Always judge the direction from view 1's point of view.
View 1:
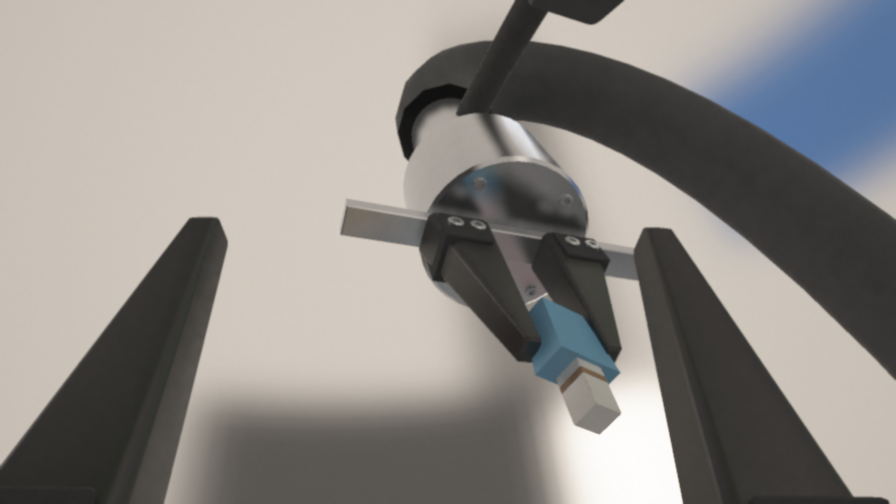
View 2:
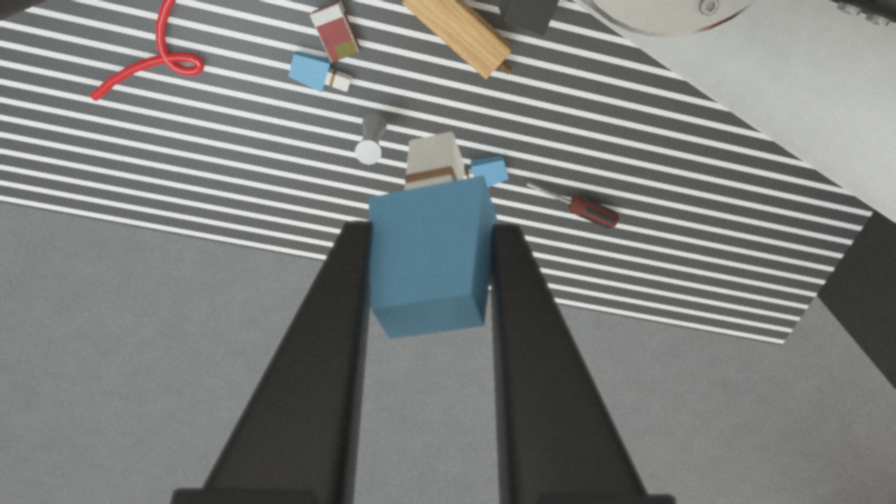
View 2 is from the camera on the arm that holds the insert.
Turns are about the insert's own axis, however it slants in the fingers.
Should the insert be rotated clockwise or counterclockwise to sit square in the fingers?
Counterclockwise

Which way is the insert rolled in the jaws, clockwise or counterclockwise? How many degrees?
Clockwise, 17.5°
